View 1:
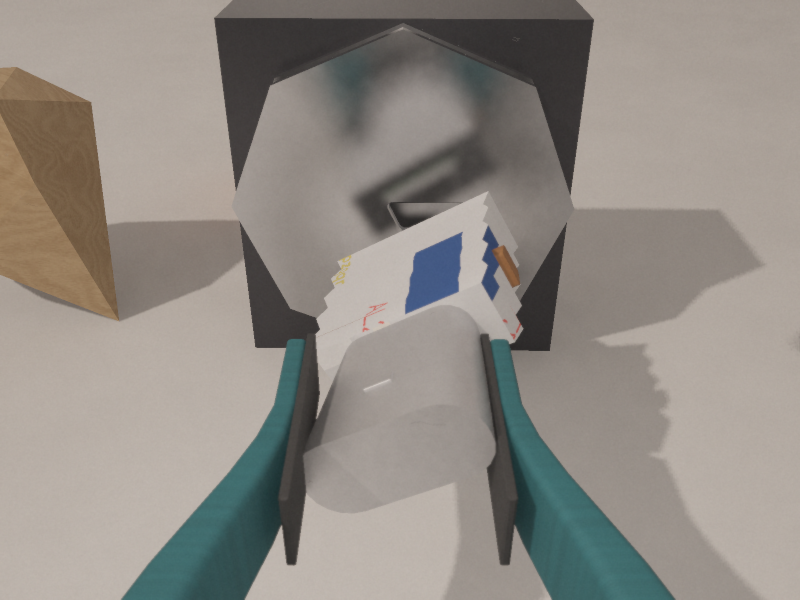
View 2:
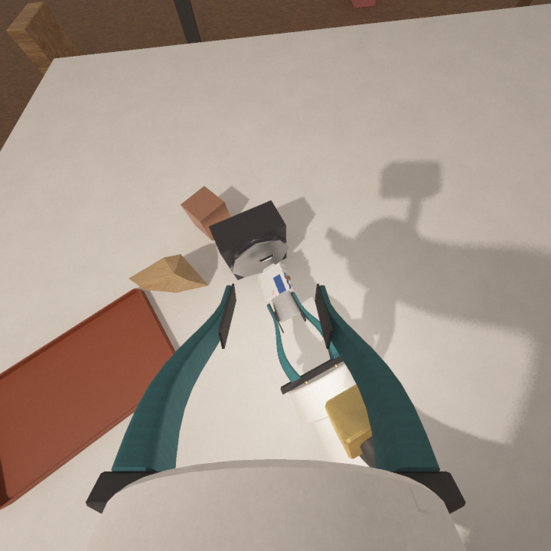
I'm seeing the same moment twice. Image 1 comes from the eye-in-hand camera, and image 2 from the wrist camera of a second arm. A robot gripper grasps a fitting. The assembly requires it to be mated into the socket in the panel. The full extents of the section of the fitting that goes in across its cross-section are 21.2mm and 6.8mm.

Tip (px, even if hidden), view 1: [427, 241]
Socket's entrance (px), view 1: [434, 217]
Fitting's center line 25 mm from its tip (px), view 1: [418, 300]
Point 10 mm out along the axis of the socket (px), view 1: [435, 237]
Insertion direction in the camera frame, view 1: [0.02, -0.54, 0.84]
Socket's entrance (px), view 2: [266, 258]
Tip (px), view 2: [269, 267]
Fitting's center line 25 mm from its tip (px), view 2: [276, 284]
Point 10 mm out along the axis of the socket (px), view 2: [269, 264]
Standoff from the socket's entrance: 12.5 mm
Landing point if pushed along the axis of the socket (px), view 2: [265, 259]
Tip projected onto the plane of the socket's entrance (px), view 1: [427, 217]
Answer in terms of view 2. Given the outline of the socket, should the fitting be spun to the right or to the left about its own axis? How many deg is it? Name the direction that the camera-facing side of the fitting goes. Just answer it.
30 degrees right
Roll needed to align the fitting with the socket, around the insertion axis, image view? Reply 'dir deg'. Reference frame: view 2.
cw 30
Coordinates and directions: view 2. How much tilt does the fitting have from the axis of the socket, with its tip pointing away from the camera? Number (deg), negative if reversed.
1
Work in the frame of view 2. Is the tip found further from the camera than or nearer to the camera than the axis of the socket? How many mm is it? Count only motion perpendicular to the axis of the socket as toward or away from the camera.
0.4 mm nearer
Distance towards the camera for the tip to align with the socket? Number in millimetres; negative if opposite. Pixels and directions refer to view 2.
-0.4
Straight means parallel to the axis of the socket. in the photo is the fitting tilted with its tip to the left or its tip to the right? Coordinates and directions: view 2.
right
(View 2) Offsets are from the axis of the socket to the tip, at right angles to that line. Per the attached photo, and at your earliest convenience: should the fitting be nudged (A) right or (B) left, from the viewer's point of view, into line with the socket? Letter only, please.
A
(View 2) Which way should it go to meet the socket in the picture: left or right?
Right
